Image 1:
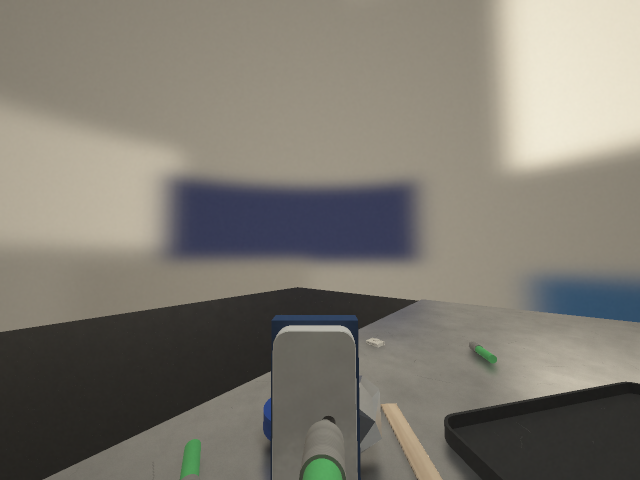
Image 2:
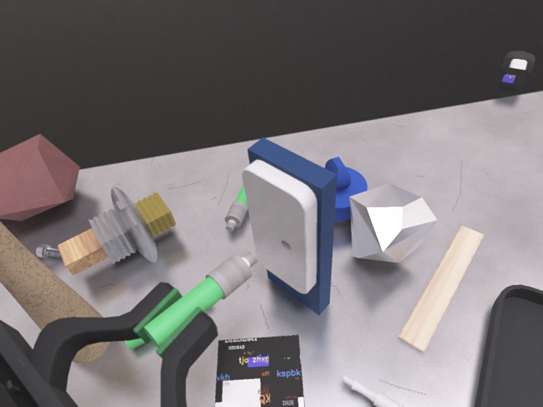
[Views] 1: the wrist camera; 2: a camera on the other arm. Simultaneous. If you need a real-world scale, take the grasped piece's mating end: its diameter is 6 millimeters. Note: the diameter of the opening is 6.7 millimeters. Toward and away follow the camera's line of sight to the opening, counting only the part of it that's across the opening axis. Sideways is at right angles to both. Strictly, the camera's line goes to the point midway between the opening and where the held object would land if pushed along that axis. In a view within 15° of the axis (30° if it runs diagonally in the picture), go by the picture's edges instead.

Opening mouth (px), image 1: x=328, y=423
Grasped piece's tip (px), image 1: x=325, y=428
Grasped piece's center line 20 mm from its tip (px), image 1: x=322, y=473
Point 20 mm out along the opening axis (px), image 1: x=329, y=462
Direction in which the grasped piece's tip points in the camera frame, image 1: [0.06, 0.14, 0.99]
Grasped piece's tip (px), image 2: x=253, y=256
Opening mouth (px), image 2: x=286, y=245
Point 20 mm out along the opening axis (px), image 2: x=258, y=272
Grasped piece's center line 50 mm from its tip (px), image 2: x=160, y=331
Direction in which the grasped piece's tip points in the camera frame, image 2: [0.70, -0.51, 0.50]
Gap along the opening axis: 20.4 mm
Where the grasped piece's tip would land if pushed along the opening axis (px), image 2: x=282, y=228
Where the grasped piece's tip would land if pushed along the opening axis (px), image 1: x=325, y=395

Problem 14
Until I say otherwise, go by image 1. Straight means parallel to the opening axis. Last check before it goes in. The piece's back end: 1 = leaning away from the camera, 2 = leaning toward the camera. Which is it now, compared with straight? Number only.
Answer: 2

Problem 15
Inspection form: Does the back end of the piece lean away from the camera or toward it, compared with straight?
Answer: The back end leans 5° toward the camera.

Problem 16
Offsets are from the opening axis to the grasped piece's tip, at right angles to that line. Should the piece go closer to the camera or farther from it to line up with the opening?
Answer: Farther

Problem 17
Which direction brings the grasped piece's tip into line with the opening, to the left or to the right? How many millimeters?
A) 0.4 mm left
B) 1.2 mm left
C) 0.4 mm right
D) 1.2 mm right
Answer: D

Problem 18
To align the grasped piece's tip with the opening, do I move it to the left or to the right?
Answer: Right
